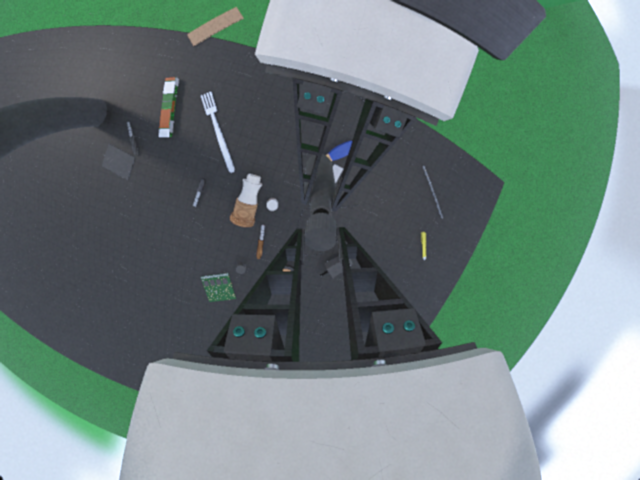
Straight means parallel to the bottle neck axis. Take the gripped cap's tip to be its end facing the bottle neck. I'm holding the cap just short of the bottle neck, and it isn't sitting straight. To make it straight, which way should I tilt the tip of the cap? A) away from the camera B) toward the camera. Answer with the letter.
A

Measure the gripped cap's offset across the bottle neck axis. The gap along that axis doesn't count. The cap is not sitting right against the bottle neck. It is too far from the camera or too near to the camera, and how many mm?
Too near to the camera, by 4 mm.

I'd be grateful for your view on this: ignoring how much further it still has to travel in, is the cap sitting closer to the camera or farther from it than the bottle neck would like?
closer

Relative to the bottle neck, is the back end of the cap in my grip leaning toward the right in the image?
No

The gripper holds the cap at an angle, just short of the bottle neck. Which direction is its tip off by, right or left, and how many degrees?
Right, 5 degrees
